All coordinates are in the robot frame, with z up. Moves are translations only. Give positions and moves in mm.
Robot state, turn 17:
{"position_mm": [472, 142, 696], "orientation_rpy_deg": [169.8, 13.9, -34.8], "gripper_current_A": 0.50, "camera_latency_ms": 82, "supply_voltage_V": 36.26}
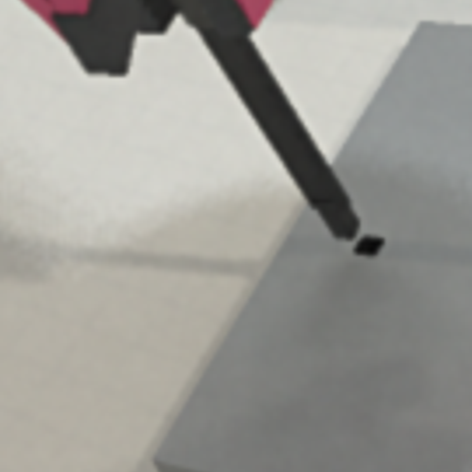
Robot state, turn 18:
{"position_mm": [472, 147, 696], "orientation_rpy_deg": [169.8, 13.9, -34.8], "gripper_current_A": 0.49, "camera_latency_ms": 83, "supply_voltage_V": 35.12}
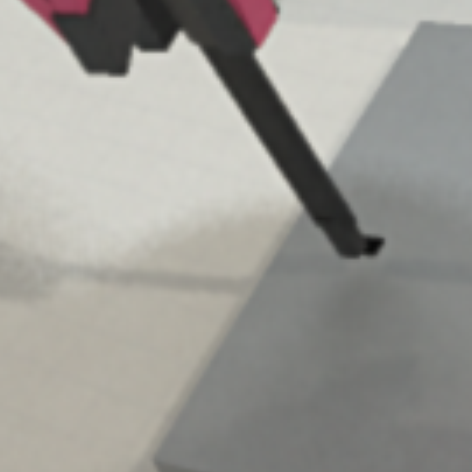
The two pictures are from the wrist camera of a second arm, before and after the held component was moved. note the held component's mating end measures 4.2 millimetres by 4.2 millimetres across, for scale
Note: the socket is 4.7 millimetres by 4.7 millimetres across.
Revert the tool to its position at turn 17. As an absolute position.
[472, 142, 696]
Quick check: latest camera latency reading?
83 ms
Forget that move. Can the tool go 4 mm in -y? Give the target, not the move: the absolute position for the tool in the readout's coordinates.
[472, 143, 696]
